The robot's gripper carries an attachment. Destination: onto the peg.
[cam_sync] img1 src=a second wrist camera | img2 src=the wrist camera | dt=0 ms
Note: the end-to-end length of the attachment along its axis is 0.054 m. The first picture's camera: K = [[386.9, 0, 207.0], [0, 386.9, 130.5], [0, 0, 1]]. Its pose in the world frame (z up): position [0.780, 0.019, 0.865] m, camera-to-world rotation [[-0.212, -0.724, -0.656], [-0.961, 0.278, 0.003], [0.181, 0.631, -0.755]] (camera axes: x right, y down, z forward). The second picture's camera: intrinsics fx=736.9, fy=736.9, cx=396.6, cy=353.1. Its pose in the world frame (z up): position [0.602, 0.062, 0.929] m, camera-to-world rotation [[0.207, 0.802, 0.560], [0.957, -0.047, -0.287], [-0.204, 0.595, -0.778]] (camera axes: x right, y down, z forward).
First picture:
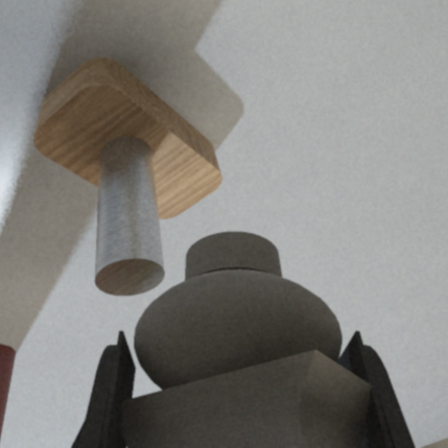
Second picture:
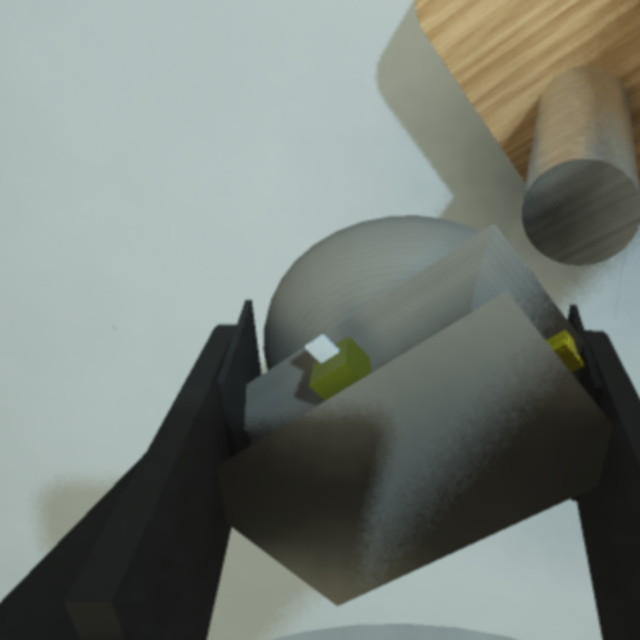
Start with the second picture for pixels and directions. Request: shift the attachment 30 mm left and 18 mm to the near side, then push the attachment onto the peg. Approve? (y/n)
No. That move goes the wrong way. Tilt the attachment's back end 10° left and 2° to the far side, pivoting on its leading end. Shift the attachment 30 mm right and 18 mm to the near side. Then guide it straight on.
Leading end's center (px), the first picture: (232, 257)
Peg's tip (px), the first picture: (130, 278)
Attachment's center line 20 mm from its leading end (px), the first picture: (235, 327)
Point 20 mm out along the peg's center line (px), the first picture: (132, 342)
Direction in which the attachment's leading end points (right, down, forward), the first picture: [0.00, -0.65, 0.76]
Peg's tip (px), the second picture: (580, 214)
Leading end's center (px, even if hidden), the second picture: (410, 282)
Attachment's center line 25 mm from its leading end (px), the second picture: (409, 355)
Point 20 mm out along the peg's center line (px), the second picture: (579, 267)
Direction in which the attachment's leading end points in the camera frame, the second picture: [0.02, -0.59, 0.80]
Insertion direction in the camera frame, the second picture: [0.20, -0.59, 0.78]
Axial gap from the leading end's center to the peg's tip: 8 mm
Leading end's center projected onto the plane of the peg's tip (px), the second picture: (417, 263)
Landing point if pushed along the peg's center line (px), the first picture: (226, 236)
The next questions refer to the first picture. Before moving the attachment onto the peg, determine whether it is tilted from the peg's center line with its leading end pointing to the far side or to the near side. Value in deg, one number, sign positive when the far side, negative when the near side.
-1
